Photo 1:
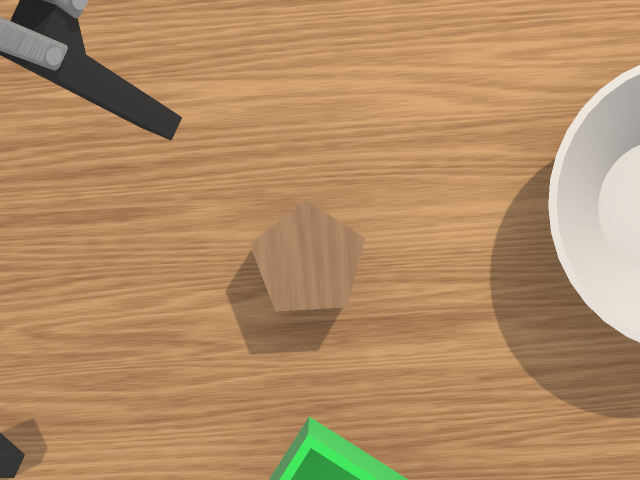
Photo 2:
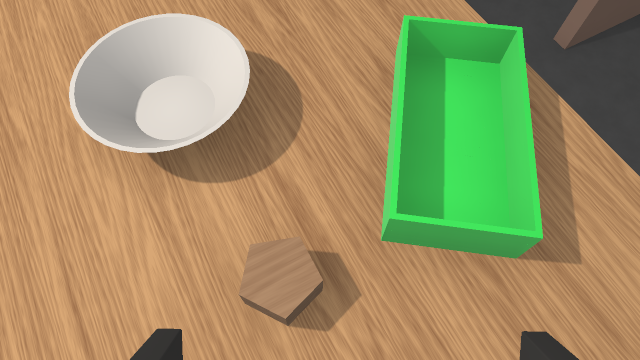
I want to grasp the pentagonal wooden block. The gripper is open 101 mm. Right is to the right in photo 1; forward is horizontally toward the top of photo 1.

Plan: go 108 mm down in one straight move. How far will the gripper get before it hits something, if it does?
All the way
